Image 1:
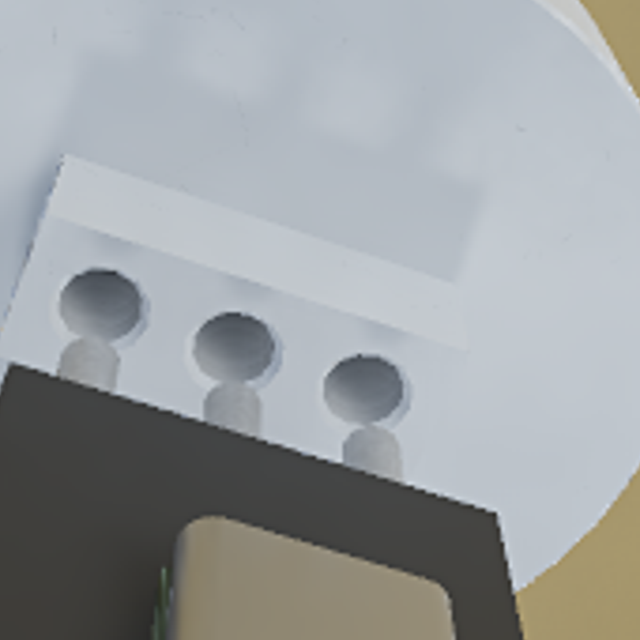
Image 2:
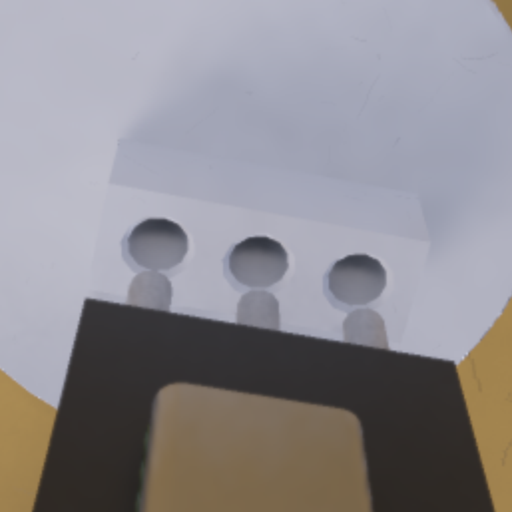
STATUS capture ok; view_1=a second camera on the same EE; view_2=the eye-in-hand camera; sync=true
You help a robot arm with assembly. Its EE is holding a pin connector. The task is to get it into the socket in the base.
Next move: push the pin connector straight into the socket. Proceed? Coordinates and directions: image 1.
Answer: Yes. It's lined up and straight, so push it straight in.

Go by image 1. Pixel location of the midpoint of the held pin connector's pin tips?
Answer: (232, 407)

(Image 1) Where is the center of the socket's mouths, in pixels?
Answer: (233, 353)

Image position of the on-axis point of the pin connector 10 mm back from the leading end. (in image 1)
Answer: (228, 491)

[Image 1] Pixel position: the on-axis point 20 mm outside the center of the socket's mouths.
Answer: (225, 516)

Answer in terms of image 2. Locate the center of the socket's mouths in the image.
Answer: (258, 265)

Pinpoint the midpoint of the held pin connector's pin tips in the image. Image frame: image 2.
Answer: (258, 308)

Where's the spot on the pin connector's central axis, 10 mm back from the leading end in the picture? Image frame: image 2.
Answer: (258, 370)

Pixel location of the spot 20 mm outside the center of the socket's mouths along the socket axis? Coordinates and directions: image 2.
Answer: (260, 385)

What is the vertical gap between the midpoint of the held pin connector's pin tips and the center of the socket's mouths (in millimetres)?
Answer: 7.6

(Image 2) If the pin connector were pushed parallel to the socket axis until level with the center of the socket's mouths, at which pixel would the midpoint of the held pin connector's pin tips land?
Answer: (257, 267)

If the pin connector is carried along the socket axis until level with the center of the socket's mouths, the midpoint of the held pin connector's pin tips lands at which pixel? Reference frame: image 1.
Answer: (235, 352)
